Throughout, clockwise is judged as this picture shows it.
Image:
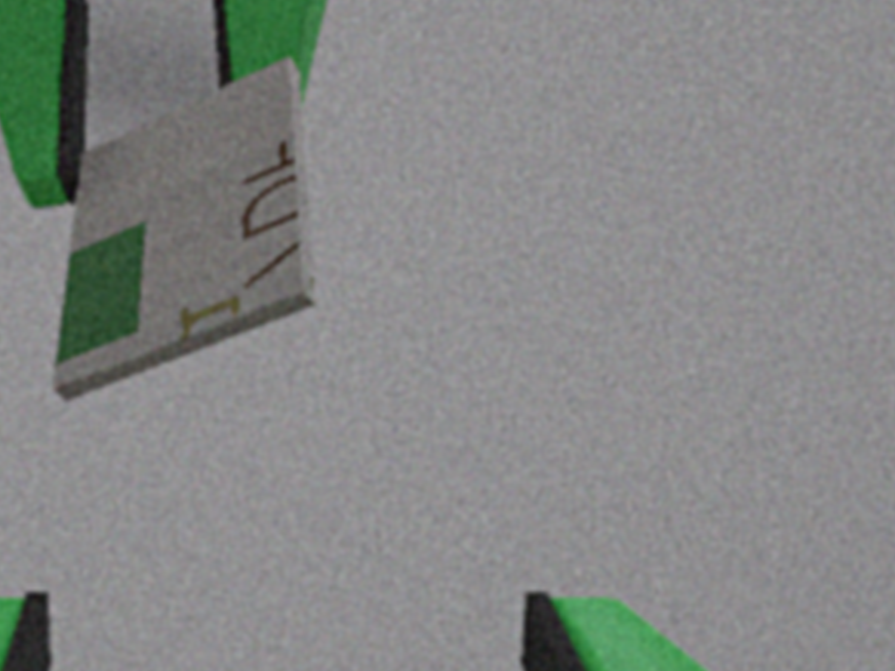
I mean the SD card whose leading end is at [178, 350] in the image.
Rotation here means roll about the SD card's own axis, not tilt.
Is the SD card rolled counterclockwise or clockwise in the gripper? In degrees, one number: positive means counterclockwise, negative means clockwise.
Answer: 19.5
